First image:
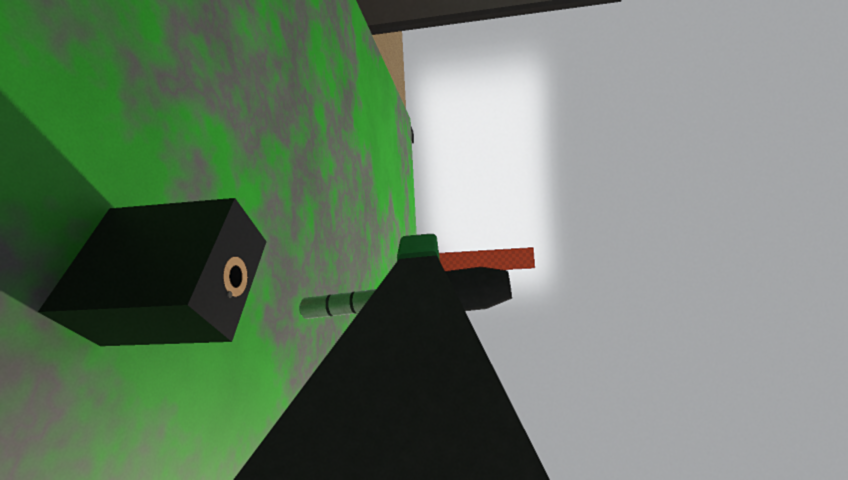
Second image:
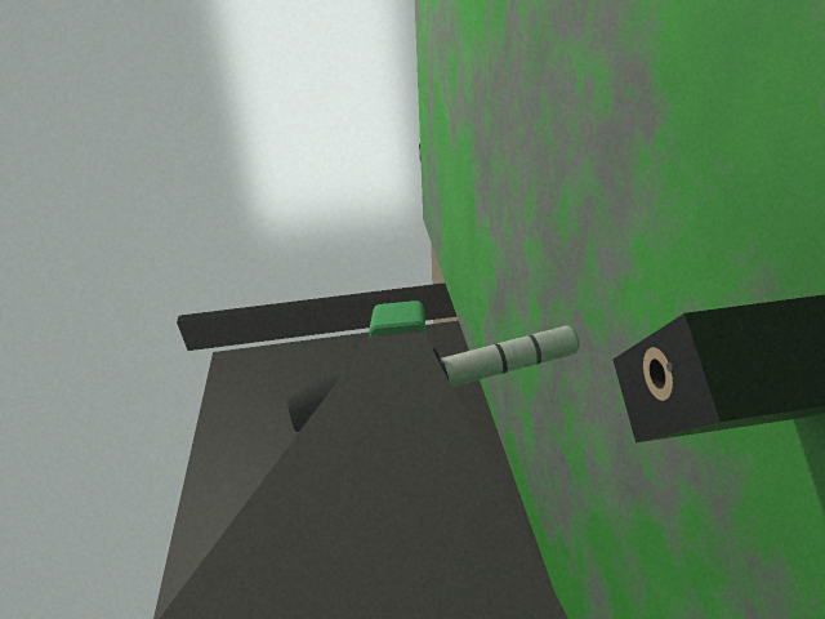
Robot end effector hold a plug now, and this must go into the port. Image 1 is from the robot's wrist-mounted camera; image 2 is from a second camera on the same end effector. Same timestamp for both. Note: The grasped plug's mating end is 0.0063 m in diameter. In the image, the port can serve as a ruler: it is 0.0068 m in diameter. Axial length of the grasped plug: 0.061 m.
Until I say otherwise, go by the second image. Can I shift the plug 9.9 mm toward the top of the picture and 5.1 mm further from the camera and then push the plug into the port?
No. That move goes the wrong way. Swing the plug's rear end 7° toward the top of the picture, pivoting on its tip. Shift the plug 9.9 mm toward the bottom of the picture and 5.1 mm further from the camera. Then push it straight in.
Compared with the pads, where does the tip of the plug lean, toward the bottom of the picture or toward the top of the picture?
Up
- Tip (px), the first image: [303, 308]
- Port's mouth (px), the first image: [235, 276]
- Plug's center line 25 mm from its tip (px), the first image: [381, 299]
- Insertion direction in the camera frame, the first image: [-0.99, 0.06, 0.13]
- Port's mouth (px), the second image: [657, 373]
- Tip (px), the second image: [574, 338]
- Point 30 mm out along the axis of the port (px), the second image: [526, 392]
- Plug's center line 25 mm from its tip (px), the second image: [463, 368]
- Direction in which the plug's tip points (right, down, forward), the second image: [0.96, -0.24, 0.11]
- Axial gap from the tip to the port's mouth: 19.3 mm
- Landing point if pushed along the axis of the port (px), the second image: [660, 327]
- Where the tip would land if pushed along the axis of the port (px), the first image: [243, 311]
